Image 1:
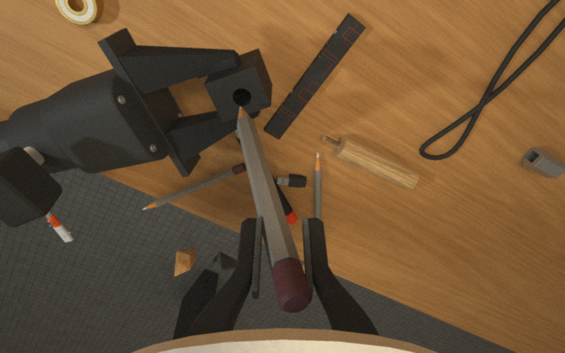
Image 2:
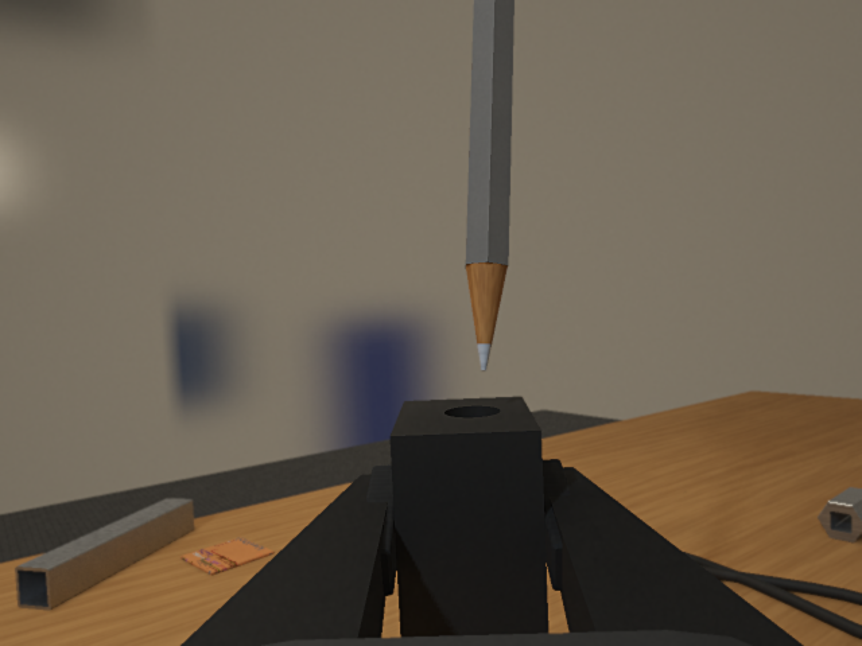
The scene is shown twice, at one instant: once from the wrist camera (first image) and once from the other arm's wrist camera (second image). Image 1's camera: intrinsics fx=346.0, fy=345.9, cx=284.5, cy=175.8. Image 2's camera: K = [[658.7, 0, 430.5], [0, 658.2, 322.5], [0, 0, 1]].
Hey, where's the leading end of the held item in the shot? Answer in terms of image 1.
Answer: [240, 107]

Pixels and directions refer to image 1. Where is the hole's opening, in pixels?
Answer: [242, 97]

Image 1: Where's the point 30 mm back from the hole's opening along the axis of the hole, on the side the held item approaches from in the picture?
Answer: [236, 121]

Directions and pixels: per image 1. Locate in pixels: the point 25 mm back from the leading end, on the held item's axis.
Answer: [246, 128]

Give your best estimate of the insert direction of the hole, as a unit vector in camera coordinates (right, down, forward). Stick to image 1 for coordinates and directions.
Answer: [-0.01, -0.57, 0.82]

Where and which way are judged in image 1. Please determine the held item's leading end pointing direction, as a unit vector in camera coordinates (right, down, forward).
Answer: [-0.22, -0.57, 0.79]

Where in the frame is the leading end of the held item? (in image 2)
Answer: [483, 370]

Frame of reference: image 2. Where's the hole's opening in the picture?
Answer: [472, 411]

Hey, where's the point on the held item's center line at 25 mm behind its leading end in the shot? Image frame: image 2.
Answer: [487, 234]

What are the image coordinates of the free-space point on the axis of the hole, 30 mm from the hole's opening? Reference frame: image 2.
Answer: [465, 246]

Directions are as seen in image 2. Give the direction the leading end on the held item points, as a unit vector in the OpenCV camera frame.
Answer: [-0.04, 0.99, -0.13]

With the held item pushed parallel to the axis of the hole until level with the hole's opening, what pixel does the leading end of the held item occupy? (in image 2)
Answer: [485, 412]

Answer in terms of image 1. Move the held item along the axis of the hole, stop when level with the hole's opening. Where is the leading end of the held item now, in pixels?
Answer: [241, 101]

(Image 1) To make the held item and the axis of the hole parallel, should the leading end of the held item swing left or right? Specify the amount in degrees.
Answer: 12° right

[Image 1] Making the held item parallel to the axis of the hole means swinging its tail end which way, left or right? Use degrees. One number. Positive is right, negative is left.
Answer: -12

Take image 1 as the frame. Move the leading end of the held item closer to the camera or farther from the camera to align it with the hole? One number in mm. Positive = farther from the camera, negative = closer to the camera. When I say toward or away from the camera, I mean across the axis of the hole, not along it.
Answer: -3

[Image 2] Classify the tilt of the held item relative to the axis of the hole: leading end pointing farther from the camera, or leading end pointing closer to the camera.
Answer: Closer

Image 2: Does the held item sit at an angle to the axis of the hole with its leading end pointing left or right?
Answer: Left

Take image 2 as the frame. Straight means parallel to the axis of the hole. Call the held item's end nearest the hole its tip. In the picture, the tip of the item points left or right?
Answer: left
